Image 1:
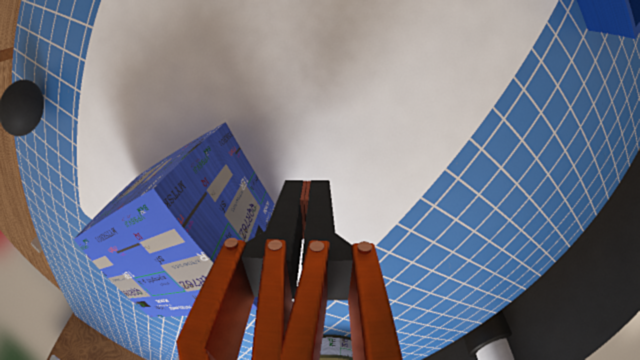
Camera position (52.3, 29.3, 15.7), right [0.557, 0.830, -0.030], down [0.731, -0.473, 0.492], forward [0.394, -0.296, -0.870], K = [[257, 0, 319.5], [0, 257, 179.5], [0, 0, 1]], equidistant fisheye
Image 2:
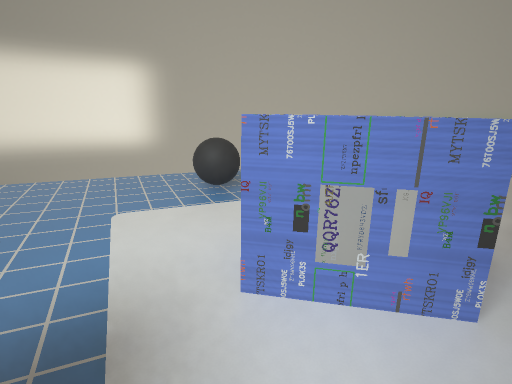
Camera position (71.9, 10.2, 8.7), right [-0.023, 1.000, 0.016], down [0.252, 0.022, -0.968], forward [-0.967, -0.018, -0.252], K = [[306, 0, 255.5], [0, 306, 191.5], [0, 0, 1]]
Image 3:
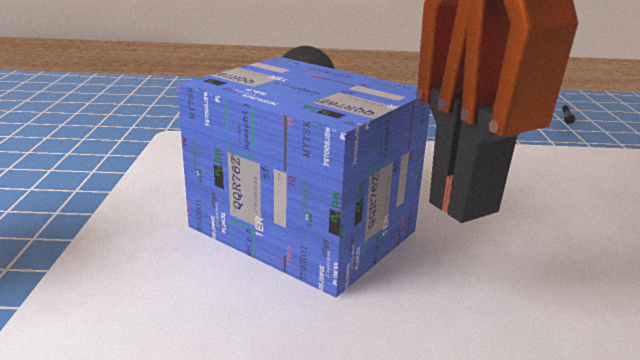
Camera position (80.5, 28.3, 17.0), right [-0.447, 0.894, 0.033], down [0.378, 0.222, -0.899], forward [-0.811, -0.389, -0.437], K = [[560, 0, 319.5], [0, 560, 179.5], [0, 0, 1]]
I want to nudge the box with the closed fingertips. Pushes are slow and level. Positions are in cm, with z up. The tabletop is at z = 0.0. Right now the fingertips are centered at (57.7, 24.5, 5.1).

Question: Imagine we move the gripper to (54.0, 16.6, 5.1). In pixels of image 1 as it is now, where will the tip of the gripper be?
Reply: (168, 213)

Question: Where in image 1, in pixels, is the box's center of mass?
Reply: (177, 228)

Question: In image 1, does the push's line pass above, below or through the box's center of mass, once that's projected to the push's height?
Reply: Above it

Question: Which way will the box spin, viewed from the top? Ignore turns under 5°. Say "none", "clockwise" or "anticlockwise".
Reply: anticlockwise
